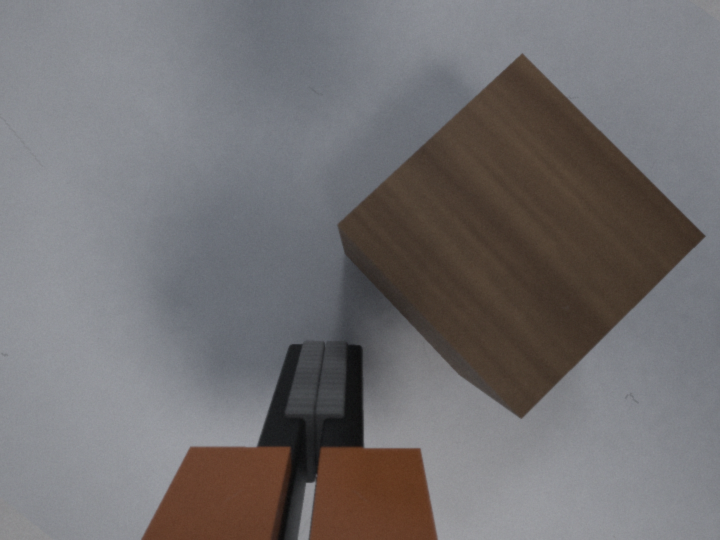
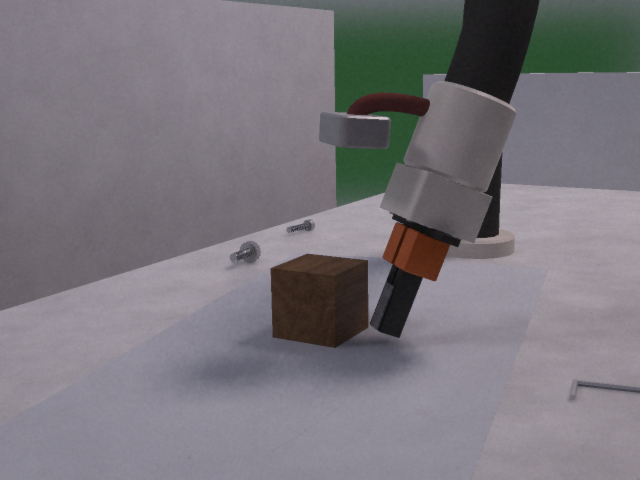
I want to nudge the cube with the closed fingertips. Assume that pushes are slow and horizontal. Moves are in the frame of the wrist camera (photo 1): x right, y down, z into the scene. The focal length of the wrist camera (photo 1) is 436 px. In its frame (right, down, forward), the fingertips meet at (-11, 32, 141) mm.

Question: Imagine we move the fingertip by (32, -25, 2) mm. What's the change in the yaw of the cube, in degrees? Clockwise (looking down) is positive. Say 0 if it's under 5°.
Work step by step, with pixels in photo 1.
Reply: The push goes from (325, 369) to (422, 292).
In photo 1, it goes mostly right.
The center of mass is at (484, 247). Projected to the push's height, it's at (468, 253).
The push's line passes through the center of mass.
Pushing right, through the center of mass, slides it with almost no turn.
Answer: 0
